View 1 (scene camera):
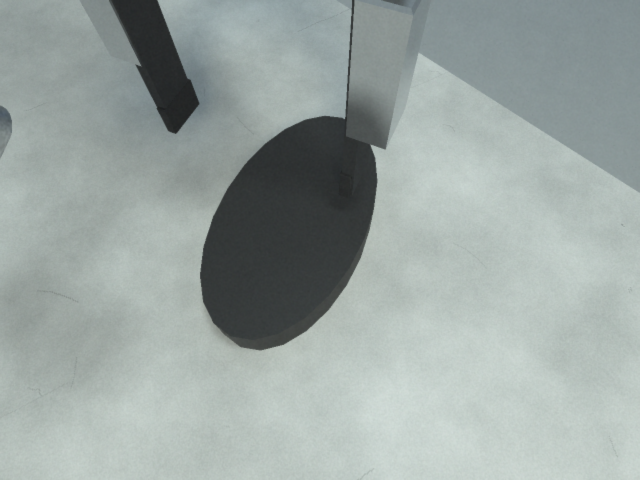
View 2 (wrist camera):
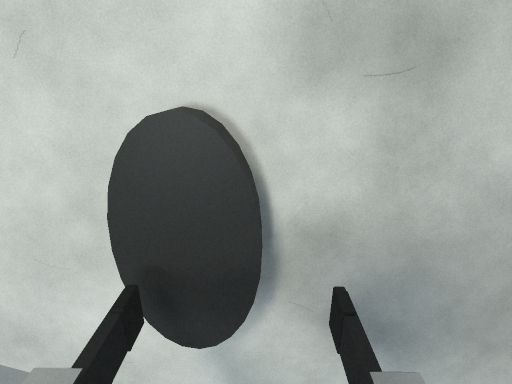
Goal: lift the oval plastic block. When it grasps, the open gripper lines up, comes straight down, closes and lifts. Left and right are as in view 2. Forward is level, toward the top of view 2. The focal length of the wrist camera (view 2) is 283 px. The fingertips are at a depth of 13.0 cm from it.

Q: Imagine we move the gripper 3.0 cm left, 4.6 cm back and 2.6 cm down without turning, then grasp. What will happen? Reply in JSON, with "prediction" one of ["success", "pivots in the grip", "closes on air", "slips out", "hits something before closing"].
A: {"prediction": "slips out"}

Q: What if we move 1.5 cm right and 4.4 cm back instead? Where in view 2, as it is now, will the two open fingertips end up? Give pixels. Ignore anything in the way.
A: (183, 372) and (352, 374)

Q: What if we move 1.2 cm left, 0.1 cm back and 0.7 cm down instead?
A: (122, 295) and (302, 296)
